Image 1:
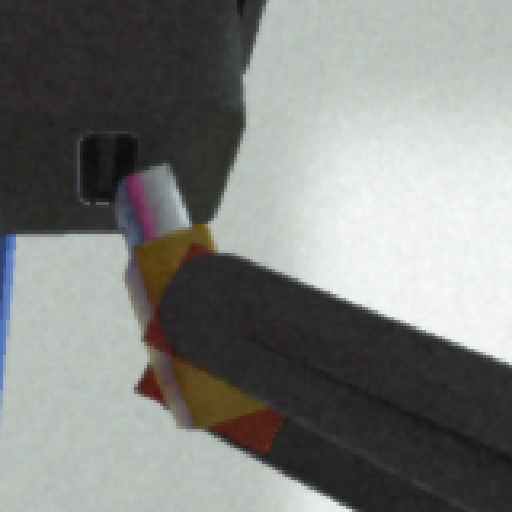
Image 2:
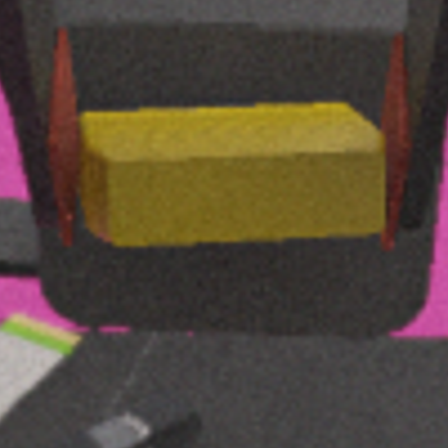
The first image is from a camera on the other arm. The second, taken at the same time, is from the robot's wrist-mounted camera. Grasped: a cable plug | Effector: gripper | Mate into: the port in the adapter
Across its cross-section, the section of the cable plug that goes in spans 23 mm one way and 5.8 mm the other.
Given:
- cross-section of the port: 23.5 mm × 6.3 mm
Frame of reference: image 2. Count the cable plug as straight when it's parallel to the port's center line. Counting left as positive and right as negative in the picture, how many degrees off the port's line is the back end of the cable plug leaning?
-8.4°
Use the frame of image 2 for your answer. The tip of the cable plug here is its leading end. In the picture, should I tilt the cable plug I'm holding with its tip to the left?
No
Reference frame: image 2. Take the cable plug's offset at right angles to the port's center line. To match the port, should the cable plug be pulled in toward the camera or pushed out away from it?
Pushed out
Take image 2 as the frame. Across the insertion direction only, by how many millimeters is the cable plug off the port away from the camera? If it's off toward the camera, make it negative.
-3.7 mm
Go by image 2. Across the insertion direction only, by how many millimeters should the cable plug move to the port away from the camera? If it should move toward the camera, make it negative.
+3.7 mm
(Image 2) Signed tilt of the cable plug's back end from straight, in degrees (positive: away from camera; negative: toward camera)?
-17.1°
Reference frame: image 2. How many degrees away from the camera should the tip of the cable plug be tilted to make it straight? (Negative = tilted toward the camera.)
-17.1°
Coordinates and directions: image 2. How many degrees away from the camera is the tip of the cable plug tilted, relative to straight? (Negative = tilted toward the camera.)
17.1°
